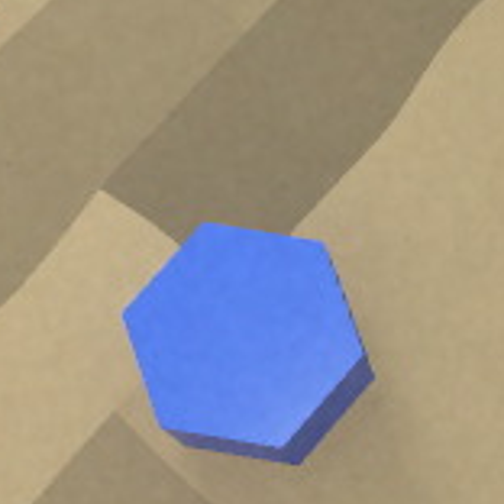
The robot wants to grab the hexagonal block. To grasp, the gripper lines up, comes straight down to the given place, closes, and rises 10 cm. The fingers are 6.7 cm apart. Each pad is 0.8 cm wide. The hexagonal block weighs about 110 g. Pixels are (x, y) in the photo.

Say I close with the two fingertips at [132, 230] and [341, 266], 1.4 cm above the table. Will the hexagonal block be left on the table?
Yes
